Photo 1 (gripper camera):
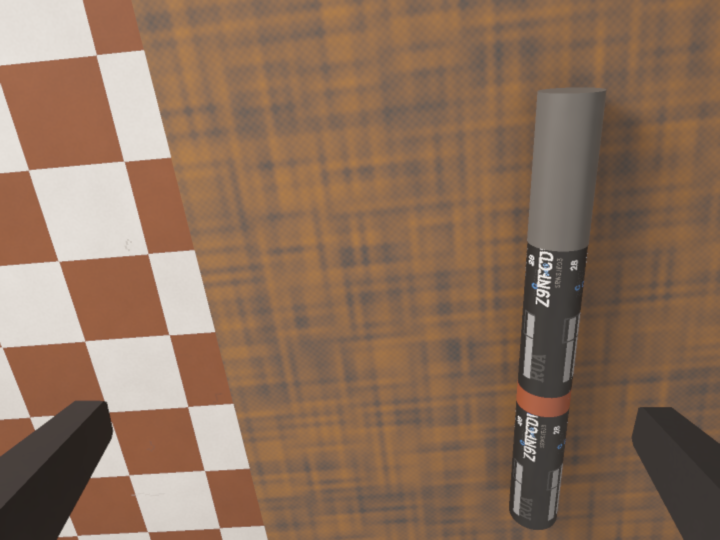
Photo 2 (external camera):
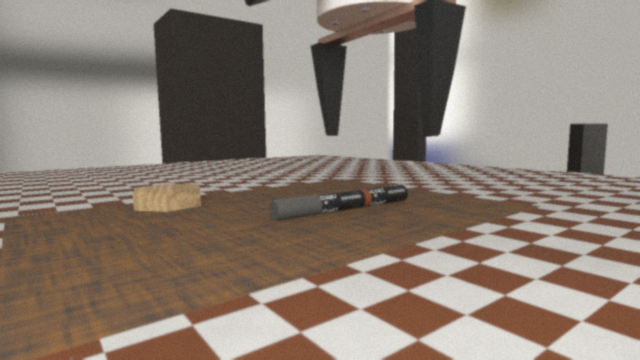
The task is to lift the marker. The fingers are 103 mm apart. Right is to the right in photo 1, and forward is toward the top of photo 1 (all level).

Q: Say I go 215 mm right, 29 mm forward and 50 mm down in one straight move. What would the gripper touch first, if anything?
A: Nothing
